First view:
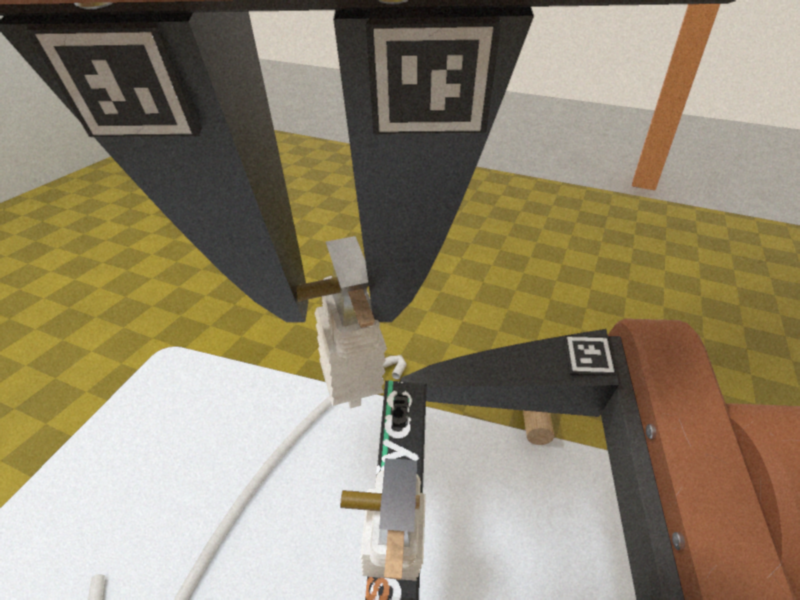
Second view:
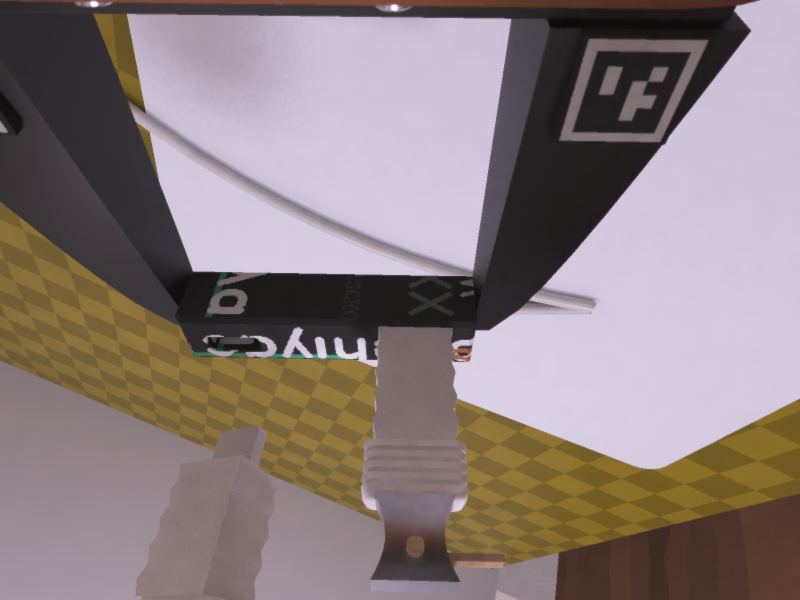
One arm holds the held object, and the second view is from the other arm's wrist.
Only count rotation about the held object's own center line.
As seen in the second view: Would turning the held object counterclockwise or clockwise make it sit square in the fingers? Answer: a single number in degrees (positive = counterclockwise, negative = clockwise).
-19

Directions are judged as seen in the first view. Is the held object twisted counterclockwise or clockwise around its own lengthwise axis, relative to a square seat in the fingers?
counterclockwise

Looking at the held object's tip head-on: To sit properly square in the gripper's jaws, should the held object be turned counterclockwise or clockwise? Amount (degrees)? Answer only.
19° counterclockwise

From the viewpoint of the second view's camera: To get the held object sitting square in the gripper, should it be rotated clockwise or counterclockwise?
clockwise
